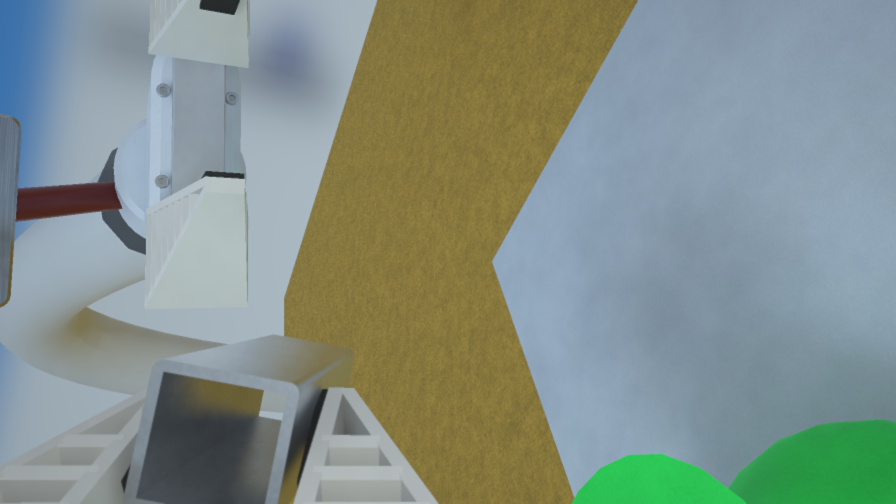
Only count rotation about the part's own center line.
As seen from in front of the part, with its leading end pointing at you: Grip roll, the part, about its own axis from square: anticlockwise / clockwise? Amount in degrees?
anticlockwise, 10°
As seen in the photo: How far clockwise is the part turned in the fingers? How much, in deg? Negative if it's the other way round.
10
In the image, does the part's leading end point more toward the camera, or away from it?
away
